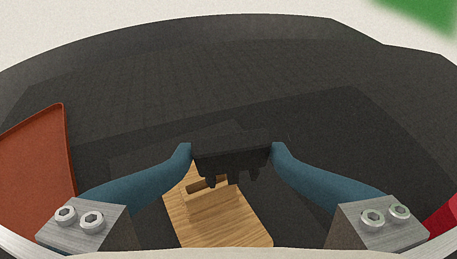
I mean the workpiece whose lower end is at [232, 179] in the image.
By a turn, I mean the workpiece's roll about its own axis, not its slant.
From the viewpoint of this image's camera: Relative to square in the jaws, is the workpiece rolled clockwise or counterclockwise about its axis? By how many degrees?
10 degrees counterclockwise
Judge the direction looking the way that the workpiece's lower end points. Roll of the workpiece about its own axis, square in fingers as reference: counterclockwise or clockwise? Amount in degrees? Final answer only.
10 degrees counterclockwise
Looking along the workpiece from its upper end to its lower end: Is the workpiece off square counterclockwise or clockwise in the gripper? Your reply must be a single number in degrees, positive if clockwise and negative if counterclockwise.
-10
